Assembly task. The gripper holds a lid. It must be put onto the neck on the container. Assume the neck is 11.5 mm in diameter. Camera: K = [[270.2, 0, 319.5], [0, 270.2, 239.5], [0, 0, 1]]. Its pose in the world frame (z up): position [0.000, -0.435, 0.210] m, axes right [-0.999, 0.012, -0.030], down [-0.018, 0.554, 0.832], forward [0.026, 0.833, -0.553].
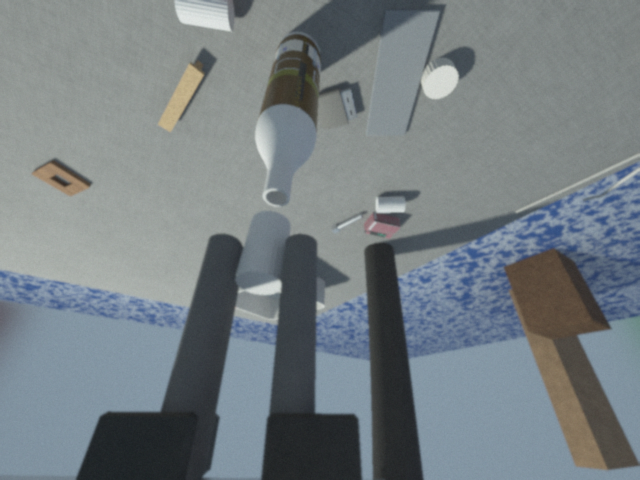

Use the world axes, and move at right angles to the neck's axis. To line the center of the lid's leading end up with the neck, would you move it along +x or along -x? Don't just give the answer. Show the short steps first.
Move right ≈ 0.4 mm, along [-0.97, 0.25, 0.00]
Move to the far side ≈ -6.8 mm, along [0.25, 0.97, 0.00]
x: 0.4 × -0.97 + -6.8 × 0.25 = -2.1 mm
Answer: -x
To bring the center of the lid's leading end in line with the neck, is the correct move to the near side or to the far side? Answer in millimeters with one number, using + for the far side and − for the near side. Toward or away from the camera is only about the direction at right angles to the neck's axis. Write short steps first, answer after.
Leading end at (271, 224), neck at (276, 198)
Gap along the axis ≈ 9.4 mm
Pushed straight on, it lands at (274, 207)
Its miss has a component of 10.0 px to the far side
Scale that way ≈ 1.47 px/mm
Offset = 10.0 / 1.47 = 6.8 mm
Answer: -6.8
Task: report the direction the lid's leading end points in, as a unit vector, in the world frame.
[-0.01, 0.09, -1.00]
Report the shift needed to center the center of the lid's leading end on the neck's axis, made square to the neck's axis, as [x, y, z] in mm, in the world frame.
[-2.1, -6.5, 0.0]
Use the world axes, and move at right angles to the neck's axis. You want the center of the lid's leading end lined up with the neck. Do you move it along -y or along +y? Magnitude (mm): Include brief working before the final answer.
Move right ≈ 0.4 mm, along [-0.97, 0.25, 0.00]
Move to the far side ≈ -6.8 mm, along [0.25, 0.97, 0.00]
y: 0.4 × 0.25 + -6.8 × 0.97 = -6.5 mm
Answer: -y, 6.5 mm
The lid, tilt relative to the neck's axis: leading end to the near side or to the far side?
Far side
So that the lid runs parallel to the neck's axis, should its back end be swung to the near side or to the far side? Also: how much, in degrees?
Far side, 5°
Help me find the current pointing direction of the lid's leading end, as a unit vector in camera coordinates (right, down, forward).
[0.04, -0.78, 0.63]
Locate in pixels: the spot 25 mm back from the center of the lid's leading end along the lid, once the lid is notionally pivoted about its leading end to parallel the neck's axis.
(262, 277)
